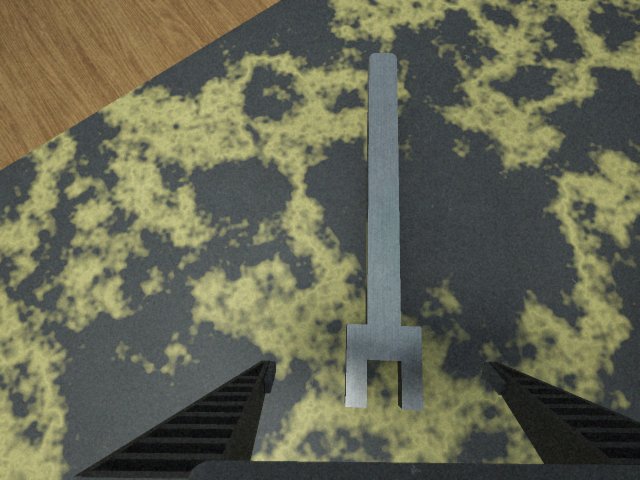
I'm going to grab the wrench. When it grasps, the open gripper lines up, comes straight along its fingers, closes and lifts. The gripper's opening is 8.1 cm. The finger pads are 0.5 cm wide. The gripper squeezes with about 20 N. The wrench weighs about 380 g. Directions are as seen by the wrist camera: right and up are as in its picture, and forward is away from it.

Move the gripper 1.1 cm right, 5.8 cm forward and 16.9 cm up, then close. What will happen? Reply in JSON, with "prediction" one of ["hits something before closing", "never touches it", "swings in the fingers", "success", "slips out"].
{"prediction": "never touches it"}
